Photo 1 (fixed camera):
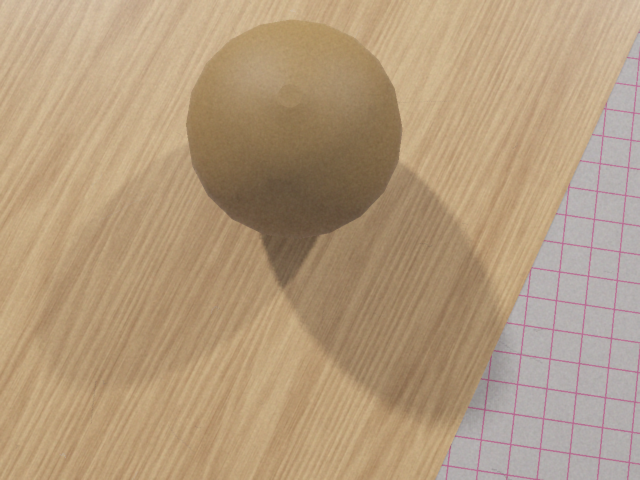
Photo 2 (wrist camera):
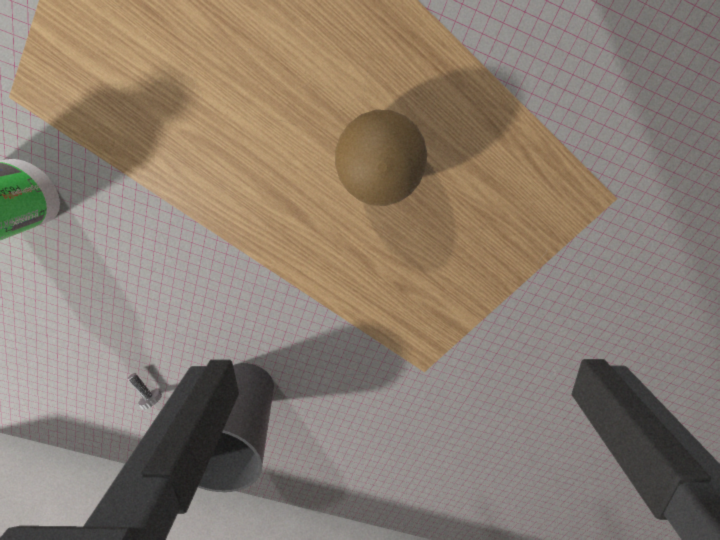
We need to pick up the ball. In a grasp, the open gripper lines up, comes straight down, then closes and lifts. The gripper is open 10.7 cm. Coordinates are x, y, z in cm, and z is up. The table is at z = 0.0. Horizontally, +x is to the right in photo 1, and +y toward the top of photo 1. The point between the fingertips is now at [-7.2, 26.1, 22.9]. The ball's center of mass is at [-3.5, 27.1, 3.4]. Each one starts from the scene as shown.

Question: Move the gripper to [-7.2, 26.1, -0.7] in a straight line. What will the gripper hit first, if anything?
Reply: The table

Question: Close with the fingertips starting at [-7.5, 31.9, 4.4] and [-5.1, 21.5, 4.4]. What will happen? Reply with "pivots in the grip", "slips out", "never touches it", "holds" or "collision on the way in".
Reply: slips out

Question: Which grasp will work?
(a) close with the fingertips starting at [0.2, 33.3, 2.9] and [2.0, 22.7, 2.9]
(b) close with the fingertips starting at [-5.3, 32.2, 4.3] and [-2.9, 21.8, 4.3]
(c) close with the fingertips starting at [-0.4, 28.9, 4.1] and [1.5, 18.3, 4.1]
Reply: (b)

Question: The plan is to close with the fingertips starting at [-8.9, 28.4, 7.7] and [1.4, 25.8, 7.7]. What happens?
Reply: The fingers miss it, and close on air.

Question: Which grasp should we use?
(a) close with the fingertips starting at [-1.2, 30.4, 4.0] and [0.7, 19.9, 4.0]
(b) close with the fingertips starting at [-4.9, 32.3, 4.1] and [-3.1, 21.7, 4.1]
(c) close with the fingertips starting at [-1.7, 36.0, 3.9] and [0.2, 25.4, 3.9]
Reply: (b)

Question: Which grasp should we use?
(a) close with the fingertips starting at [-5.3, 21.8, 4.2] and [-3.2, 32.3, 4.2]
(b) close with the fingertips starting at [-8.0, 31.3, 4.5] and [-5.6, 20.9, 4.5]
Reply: (a)
